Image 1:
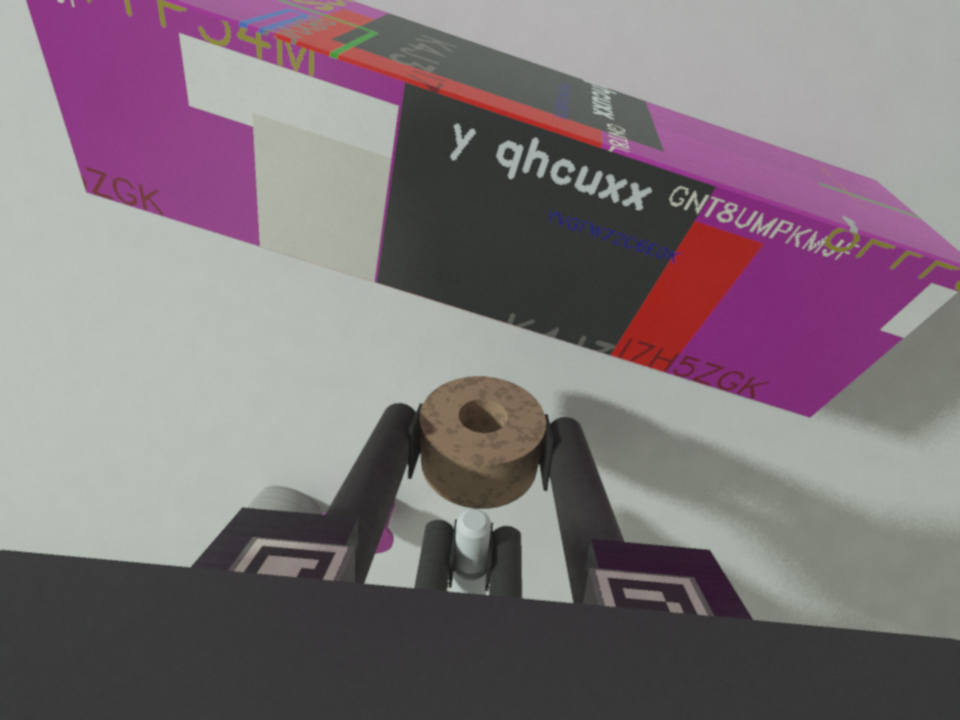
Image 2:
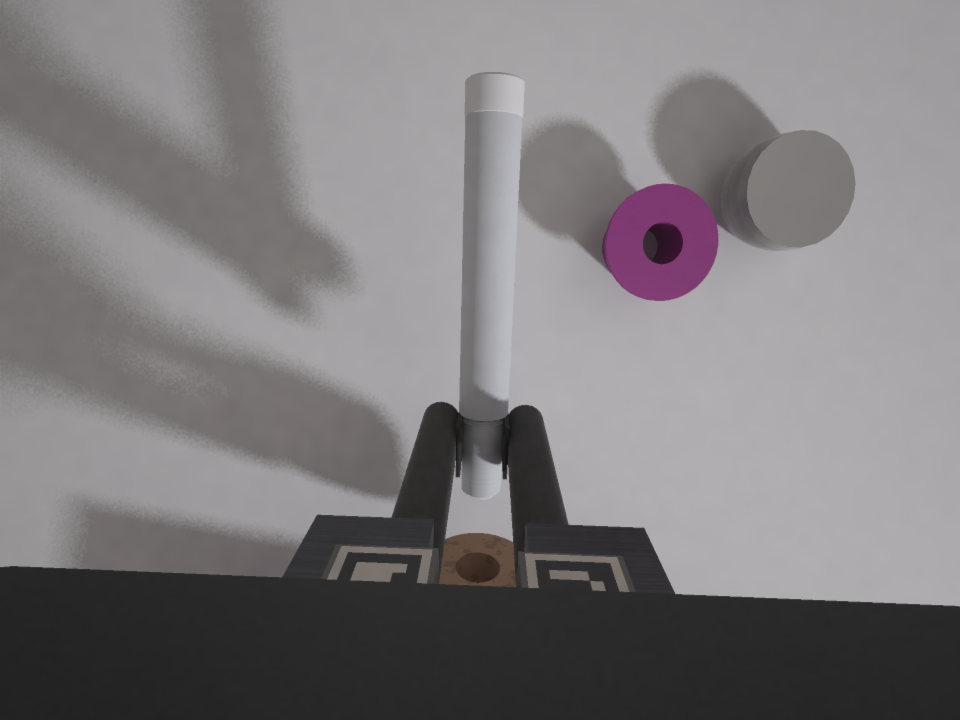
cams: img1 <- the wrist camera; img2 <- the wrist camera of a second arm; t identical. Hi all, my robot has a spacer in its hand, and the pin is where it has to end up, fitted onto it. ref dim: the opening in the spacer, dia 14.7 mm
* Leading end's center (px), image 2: (477, 566)
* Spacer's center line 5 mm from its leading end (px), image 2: (477, 579)
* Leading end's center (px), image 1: (479, 460)
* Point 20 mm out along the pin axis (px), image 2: (478, 548)
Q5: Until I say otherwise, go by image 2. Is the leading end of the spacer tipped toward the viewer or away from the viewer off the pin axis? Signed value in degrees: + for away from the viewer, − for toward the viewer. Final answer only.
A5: 0
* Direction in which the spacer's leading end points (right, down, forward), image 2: [0.03, -0.97, -0.25]
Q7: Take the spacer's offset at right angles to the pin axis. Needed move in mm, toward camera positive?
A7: 2 mm
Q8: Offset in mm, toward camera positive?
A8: -2 mm
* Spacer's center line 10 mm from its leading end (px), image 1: (481, 438)
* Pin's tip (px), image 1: (474, 519)
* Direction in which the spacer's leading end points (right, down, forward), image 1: [-0.05, 0.81, 0.58]
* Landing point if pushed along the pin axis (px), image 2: (480, 489)
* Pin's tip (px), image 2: (480, 492)
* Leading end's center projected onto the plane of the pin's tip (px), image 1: (474, 514)
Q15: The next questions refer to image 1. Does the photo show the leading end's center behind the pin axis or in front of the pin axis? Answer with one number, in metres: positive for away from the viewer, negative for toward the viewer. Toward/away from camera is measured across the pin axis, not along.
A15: 0.002
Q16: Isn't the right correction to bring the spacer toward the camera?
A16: Yes
